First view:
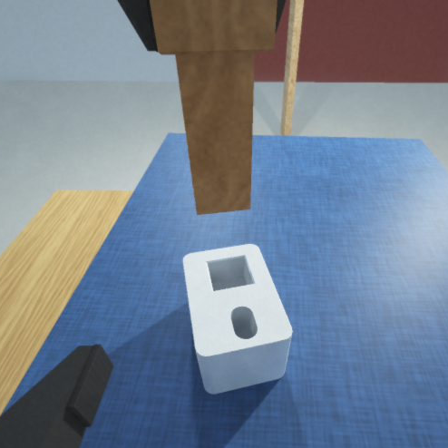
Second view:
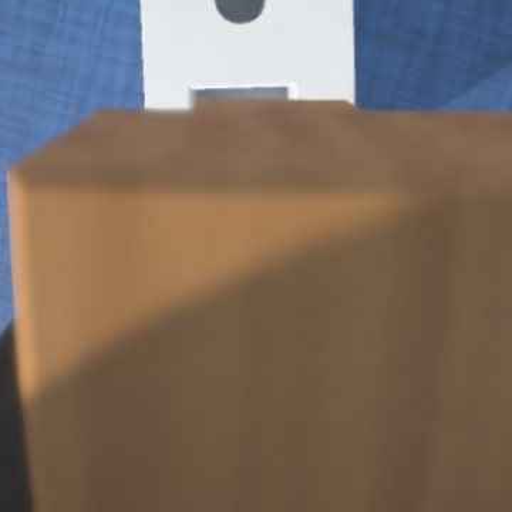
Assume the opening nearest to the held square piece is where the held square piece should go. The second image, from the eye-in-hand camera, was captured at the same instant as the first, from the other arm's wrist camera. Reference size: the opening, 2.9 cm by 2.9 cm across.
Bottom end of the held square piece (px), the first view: (220, 198)
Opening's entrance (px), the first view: (229, 272)
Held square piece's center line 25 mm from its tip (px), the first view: (217, 155)
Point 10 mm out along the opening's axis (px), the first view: (229, 262)
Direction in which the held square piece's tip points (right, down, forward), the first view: [-0.02, 0.68, 0.74]
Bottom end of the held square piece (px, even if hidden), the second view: (270, 170)
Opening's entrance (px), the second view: (244, 138)
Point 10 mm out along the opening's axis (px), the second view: (245, 144)
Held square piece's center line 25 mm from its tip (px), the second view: (278, 200)
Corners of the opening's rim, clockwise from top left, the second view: (191, 89), (293, 86), (295, 185), (195, 188)
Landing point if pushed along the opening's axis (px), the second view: (256, 118)
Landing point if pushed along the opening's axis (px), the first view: (226, 278)

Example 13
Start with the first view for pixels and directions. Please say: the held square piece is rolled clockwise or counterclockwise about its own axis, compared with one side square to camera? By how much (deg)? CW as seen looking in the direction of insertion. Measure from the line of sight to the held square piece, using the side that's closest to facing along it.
6.1° counterclockwise

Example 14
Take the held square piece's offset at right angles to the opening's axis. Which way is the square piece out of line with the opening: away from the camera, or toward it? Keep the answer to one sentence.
It is out of line toward the camera.

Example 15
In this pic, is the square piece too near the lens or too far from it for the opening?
Too near

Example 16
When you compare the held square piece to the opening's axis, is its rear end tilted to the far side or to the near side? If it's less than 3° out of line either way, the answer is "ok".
ok

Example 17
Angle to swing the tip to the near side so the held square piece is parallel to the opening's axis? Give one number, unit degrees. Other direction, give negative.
2.0

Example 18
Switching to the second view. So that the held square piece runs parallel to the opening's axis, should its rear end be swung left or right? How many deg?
0.4° right

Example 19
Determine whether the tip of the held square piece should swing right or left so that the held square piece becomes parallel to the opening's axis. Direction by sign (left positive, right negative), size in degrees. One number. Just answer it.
0.4

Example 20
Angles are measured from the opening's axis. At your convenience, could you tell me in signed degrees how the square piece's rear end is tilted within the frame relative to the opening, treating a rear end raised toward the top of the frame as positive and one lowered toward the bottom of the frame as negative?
+2.0°

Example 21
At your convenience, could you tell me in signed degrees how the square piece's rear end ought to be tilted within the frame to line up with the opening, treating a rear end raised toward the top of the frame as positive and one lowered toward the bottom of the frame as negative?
-2.0°
